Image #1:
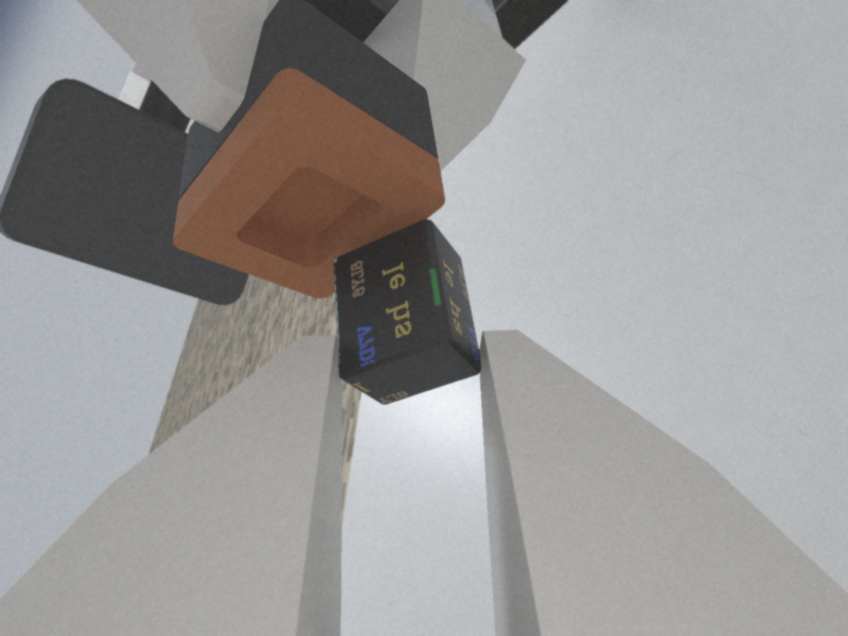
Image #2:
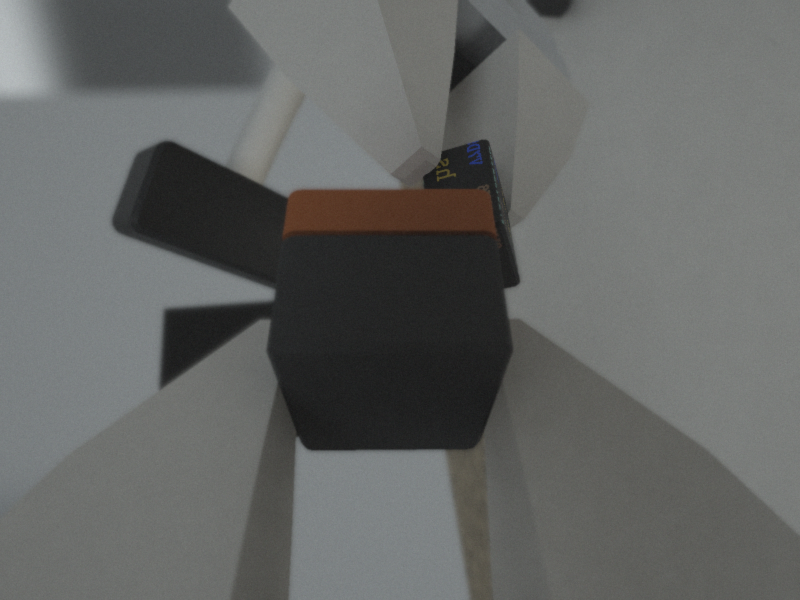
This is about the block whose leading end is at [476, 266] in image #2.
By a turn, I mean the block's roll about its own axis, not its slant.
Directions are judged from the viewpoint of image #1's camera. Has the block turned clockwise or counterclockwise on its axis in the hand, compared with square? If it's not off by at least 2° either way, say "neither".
counterclockwise
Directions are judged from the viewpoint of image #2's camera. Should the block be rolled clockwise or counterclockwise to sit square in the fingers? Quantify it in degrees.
27° counterclockwise
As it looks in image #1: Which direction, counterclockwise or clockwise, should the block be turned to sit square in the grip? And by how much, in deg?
27° clockwise
